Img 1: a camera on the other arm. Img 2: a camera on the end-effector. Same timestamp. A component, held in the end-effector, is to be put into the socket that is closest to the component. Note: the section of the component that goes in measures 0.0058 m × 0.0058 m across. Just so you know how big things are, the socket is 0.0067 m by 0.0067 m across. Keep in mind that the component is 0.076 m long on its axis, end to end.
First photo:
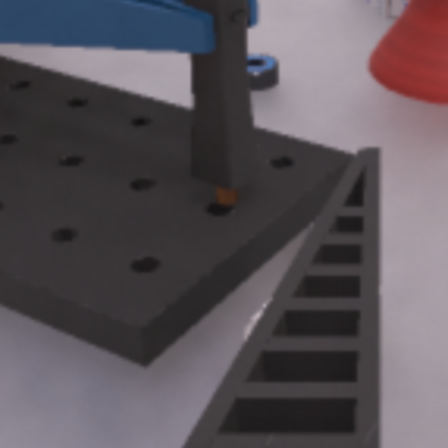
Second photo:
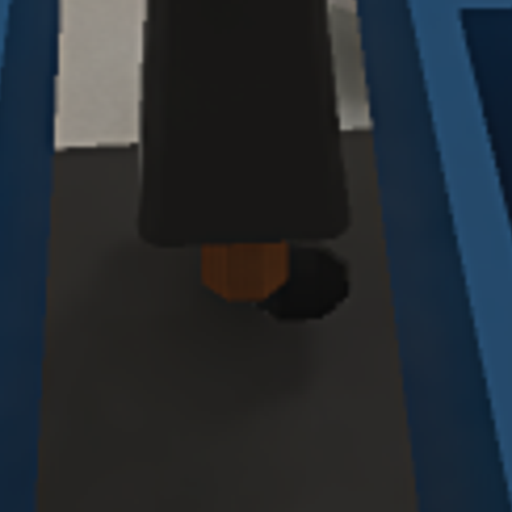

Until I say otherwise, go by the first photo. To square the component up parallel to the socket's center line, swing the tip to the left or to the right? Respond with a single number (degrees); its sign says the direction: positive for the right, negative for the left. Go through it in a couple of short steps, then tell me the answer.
Tip at (227, 198)
50 mm back along its center line: (217, 28)
If it were straight, that would be at (215, 25)
The difference has a component of 1.8 px to the right
At about 4.12 px/mm, that's 1.8 / 4.12 = 0.4 mm
Its tail end leans asin(0.4 / 50) = 0° that way
=> 0

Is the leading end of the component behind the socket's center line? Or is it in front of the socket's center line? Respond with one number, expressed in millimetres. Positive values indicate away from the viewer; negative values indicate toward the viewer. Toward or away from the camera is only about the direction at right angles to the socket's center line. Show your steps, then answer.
The first photo: tip at (227, 198), socket at (219, 208)
The second photo: tip at (244, 271), socket at (298, 280)
Let g be the gap along the axis, d the offset away from the first photo's camera, and s the offset to the right in the first photo
s ≈ 2.3 mm
In the first photo it looks 2.5 mm out along the axis: 0.85 g + 0.52 d = 2.5
In the second photo it looks 0.8 mm out along the axis: 0.73 g - 0.44 d + 0.52 s = 0.8
Solving: g = 1.2 mm, d = 2.9 mm
=> 2.9

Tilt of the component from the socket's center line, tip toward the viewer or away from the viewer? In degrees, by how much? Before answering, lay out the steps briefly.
If it were straight, the component would be seen about 59° from end-on
It's seen about 57° from end-on
Its tail end leans 59 - 57 = 2° toward the viewer, so its tip points away from the viewer
=> Away, 2°

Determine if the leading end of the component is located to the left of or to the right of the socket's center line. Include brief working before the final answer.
Tip at (227, 198), socket at (219, 208)
Gap along the axis ≈ 1.1 mm
Pushed straight in, it lands at (227, 202)
Its miss has a component of 8.8 px to the right
Scale that way ≈ 3.76 px/mm
Offset = 8.8 / 3.76 = 2.3 mm
=> Right
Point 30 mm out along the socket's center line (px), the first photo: (211, 108)
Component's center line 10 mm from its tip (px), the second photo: (240, 151)
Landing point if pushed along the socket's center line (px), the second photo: (245, 284)
